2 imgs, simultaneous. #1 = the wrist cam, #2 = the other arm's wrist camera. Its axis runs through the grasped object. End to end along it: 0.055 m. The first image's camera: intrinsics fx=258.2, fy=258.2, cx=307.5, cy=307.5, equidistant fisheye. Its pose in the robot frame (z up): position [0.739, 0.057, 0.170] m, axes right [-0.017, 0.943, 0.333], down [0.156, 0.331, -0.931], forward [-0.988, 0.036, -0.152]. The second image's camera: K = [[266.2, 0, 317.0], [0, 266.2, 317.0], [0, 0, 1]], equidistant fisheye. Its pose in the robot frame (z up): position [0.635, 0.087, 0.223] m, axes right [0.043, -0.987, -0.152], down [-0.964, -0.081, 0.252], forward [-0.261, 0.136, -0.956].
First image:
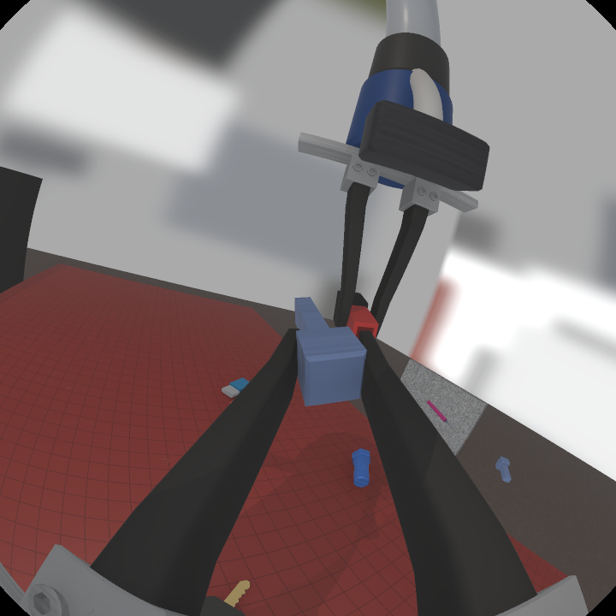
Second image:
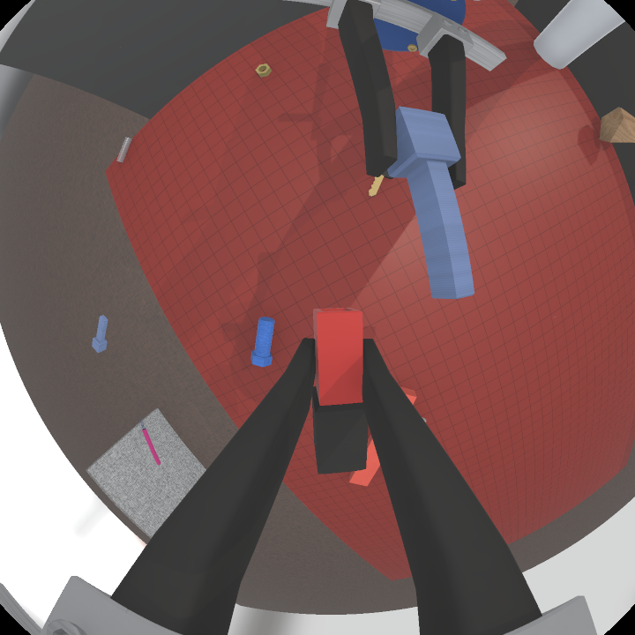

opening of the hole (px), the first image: (363, 339)
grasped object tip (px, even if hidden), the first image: (302, 309)
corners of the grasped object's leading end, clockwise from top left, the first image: (295, 298), (309, 297), (309, 319), (295, 320)
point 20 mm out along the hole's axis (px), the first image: (373, 359)
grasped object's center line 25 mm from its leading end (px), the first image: (313, 333)
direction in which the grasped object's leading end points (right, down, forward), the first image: [-0.18, -0.34, 0.92]
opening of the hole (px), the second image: (335, 309)
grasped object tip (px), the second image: (452, 296)
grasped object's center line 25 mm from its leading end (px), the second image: (436, 210)
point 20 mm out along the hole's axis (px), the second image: (332, 243)
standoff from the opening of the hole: 3.3 mm
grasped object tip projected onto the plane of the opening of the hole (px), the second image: (452, 308)
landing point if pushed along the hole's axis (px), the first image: (302, 306)
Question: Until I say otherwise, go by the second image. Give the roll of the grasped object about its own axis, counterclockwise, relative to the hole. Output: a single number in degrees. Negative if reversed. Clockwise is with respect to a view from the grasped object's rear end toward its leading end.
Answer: 6.8
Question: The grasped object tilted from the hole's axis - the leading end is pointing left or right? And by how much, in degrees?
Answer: 8.0° right
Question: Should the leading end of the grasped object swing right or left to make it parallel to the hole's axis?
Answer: left
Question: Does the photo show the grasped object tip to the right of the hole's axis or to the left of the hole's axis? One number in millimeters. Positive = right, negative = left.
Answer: 34.7
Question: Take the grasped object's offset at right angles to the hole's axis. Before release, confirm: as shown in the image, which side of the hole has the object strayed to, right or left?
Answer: Right
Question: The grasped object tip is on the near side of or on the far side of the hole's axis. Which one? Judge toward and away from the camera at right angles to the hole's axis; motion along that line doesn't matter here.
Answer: near side
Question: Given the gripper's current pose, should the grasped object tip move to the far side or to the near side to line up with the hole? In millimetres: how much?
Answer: 1.7 mm to the far side
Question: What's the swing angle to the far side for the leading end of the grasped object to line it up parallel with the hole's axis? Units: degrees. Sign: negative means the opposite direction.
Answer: -3.4
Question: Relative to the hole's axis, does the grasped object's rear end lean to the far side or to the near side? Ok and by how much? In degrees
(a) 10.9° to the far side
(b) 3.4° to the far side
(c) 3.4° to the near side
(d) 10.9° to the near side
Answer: c
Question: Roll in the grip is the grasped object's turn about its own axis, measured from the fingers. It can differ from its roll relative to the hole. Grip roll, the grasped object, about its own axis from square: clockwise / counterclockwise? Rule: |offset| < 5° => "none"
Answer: none
